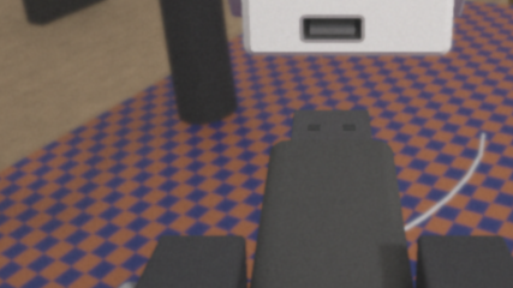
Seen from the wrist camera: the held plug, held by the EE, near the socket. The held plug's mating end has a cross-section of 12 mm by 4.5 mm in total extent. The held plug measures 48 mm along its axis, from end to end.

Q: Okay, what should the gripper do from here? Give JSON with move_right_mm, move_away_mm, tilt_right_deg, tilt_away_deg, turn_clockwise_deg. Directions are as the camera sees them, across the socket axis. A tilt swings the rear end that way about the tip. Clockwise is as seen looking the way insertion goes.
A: {"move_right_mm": 0.1, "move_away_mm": 0.1, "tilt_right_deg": 0, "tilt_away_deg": 0, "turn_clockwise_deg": 0}
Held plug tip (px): [331, 121]
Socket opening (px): [332, 28]
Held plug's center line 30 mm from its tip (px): [331, 247]
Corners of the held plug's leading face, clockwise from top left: [293, 109], [369, 109], [368, 134], [294, 134]
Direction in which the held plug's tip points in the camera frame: [0.00, -0.32, 0.95]
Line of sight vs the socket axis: 22.1°
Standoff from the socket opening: 39 mm
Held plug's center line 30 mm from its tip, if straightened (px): [331, 248]
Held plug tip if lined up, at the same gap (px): [332, 122]
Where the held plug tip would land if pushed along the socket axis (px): [331, 28]
